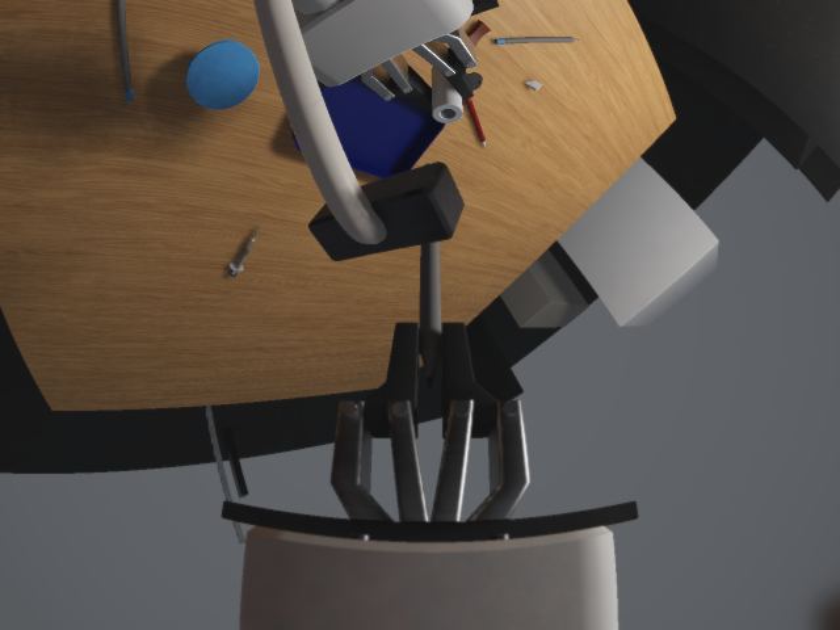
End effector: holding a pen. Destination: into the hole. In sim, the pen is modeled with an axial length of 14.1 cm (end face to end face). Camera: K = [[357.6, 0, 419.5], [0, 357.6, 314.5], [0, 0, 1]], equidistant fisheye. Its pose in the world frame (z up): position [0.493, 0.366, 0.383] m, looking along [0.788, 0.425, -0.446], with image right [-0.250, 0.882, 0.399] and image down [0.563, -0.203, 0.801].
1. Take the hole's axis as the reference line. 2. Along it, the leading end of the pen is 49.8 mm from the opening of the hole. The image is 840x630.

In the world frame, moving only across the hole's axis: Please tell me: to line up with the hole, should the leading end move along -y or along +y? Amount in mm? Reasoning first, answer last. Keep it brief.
Move right ≈ 13.2 mm, along [-0.31, 0.86, 0.42]
Move to the far side ≈ 5.7 mm, along [0.85, 0.44, -0.28]
y: 13.2 × 0.86 + 5.7 × 0.44 = 13.9 mm
Answer: +y, 13.9 mm
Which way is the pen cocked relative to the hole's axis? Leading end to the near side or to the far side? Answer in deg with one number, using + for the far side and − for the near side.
27
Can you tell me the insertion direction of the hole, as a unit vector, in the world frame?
[-0.42, 0.27, -0.87]
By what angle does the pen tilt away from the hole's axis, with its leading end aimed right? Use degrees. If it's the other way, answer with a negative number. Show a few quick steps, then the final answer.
Leading end at [428, 168]
50 mm back along its center line: [429, 217]
If it were straight, that would be at [429, 243]
The difference has a component of 1.4 px right
At about 1.9 px/mm, that's 1.4 / 1.9 = 0.7 mm
Its rear end leans asin(0.7 / 50) = 1° that way, so its leading end points left
Answer: -1
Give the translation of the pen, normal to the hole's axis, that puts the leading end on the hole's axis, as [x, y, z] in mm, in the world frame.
[0.8, 13.9, 3.9]
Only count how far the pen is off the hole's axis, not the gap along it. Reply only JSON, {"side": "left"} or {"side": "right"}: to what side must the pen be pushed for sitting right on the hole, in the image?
{"side": "right"}
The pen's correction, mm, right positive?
13.2 mm
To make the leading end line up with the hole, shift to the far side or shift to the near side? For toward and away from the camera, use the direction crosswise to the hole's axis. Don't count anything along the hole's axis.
Far side
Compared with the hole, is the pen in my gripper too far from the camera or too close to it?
It's too close to the camera.
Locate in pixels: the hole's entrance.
[447, 114]
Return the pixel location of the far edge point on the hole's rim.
[447, 118]
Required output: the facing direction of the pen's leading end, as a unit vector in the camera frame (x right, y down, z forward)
[0.01, -0.80, 0.60]
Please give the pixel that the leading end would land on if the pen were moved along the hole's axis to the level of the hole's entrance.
[427, 109]
